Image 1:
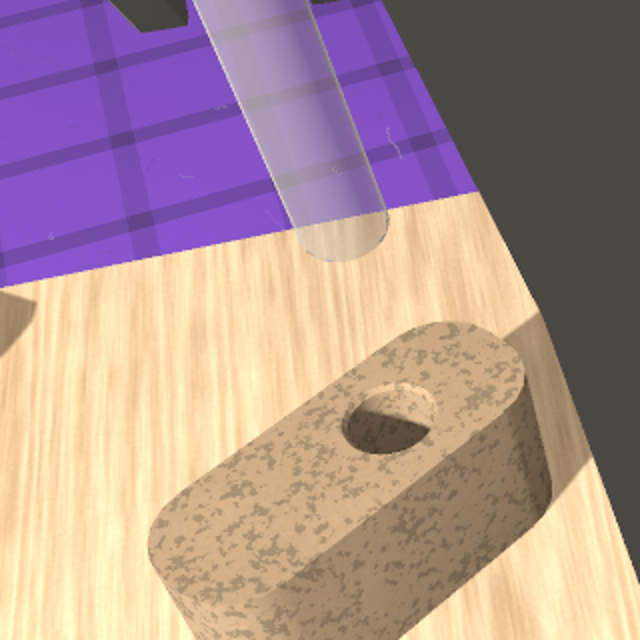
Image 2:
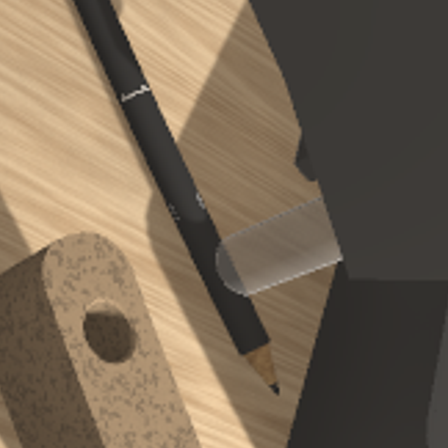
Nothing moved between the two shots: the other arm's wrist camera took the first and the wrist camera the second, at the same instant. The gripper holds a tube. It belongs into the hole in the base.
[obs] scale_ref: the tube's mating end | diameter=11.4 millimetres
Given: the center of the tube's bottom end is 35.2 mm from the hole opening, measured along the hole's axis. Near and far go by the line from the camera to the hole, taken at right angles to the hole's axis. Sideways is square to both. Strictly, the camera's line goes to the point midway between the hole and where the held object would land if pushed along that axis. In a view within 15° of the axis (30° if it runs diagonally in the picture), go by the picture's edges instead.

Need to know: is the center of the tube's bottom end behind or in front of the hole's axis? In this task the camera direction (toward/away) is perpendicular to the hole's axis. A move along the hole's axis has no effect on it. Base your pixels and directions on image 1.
In front
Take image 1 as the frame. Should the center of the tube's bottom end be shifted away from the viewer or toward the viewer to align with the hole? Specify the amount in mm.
Away, 2 mm
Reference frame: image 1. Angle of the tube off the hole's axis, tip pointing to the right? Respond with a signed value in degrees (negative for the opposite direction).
3
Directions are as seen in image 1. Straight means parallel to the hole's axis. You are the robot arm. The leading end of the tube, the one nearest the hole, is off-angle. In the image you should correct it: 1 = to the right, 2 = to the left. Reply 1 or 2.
2
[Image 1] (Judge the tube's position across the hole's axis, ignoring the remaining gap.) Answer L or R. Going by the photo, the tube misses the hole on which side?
R
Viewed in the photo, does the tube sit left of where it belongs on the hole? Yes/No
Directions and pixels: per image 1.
No
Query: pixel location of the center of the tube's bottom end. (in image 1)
(347, 234)
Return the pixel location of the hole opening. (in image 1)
(389, 418)
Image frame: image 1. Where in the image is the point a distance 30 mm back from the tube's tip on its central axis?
(262, 28)
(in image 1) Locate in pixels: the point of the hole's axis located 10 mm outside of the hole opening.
(372, 369)
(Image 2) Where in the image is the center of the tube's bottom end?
(236, 266)
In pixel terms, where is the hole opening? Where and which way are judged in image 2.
(110, 330)
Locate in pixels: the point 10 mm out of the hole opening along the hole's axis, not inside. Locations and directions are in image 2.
(140, 316)
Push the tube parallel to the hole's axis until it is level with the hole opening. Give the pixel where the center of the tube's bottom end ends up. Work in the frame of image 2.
(118, 321)
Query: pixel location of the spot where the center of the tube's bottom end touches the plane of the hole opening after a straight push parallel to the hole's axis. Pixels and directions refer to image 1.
(410, 423)
